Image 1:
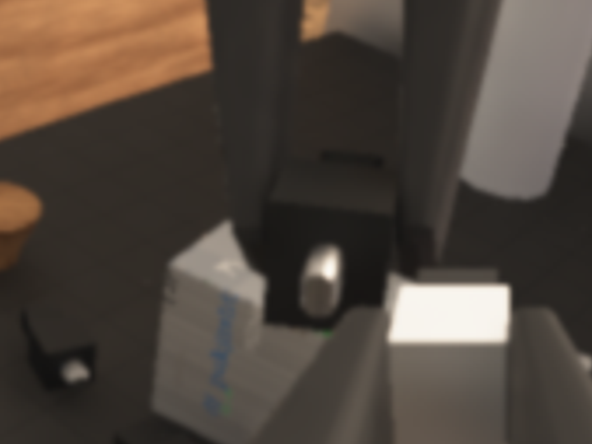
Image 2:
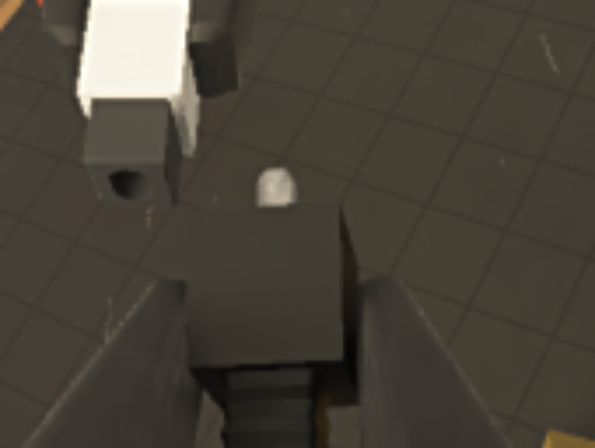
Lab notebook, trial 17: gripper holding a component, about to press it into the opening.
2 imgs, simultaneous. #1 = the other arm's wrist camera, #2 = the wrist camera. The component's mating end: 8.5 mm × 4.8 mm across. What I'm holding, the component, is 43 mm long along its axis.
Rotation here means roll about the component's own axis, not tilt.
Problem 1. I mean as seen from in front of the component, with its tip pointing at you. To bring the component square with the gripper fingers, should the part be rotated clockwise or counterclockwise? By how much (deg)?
counterclockwise, 7.7°
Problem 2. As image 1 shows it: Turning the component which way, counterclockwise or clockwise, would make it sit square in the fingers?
counterclockwise
